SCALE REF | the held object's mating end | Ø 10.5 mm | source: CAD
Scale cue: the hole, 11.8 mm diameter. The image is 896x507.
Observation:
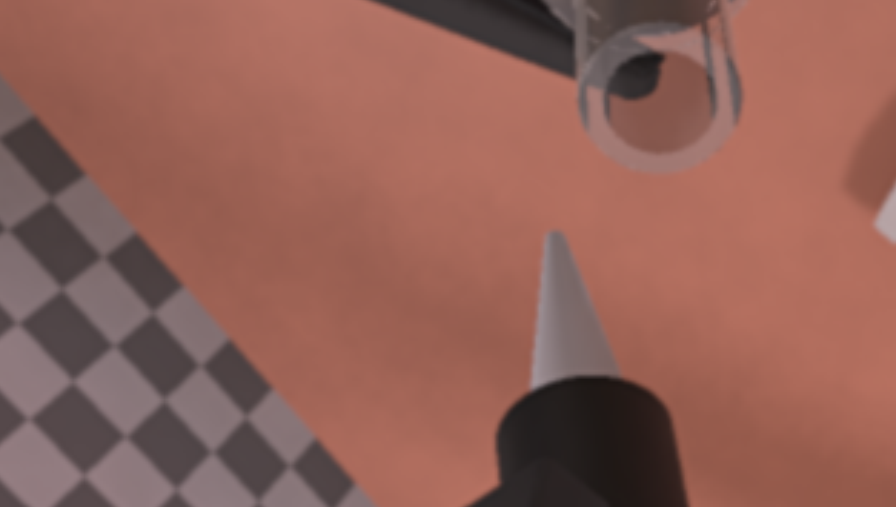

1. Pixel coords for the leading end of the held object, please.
[555, 238]
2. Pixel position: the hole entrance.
[660, 103]
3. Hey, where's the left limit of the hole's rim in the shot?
[603, 104]
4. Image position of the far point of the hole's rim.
[661, 153]
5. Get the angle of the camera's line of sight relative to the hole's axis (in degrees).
32
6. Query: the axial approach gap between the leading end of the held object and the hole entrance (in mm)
11
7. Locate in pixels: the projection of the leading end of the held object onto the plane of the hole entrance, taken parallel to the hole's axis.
[554, 173]
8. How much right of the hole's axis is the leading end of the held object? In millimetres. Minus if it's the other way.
-11
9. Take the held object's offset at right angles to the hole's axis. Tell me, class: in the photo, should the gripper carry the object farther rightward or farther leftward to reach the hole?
It should carry it farther rightward.
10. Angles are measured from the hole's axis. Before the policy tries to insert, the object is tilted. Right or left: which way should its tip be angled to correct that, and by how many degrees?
Right, 5 degrees
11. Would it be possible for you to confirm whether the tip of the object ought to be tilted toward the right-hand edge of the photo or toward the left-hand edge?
It ought to be tilted toward the right-hand edge.
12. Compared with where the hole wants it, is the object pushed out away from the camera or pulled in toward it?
Pushed out
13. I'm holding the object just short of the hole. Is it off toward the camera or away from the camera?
It's off away from the camera.
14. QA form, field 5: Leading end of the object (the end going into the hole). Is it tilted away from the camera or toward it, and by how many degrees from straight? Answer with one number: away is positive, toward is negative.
-4°
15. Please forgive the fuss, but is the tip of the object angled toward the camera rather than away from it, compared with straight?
Yes
